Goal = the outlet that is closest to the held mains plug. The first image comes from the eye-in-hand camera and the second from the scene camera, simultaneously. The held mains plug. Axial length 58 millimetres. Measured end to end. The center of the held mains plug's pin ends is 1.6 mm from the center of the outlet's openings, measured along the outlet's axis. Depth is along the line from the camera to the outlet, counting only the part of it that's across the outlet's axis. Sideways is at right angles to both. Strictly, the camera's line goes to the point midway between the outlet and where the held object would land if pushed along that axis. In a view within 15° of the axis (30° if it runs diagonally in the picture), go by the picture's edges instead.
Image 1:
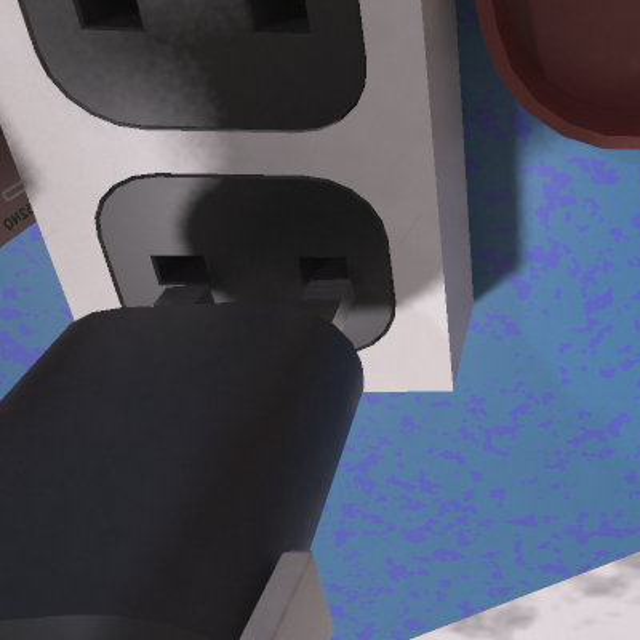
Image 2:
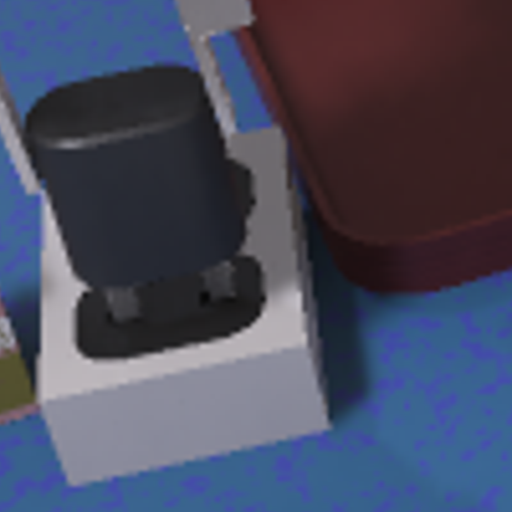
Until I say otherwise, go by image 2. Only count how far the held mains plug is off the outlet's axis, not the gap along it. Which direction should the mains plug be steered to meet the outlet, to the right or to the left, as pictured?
It should be steered to the left.

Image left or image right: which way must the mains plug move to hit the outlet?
Image left

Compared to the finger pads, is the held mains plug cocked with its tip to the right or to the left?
left

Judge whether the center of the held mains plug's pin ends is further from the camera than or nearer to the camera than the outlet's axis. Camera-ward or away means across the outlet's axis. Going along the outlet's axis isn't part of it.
nearer

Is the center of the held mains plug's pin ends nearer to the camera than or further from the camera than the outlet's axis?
nearer

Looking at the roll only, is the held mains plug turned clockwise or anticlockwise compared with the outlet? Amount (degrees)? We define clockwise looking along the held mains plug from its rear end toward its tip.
3° anticlockwise

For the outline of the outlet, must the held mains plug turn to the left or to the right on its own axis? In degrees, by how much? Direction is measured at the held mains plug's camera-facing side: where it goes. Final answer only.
3° left

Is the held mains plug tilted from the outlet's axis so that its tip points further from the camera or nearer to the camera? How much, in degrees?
3° further

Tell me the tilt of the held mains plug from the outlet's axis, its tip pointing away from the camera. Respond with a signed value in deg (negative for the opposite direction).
3

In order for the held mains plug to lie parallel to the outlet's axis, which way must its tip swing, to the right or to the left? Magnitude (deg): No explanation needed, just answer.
1° right

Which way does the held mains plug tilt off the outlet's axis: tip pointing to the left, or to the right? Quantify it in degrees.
1° left
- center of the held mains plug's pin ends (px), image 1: (264, 290)
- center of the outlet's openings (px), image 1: (252, 271)
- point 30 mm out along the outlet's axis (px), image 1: (146, 413)
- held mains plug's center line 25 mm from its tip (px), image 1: (190, 415)
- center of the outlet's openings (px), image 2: (169, 305)
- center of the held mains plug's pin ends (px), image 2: (176, 304)
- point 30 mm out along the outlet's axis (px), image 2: (136, 200)
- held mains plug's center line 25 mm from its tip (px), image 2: (151, 220)
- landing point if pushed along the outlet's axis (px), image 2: (178, 310)
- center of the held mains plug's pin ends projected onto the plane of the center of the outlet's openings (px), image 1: (268, 284)
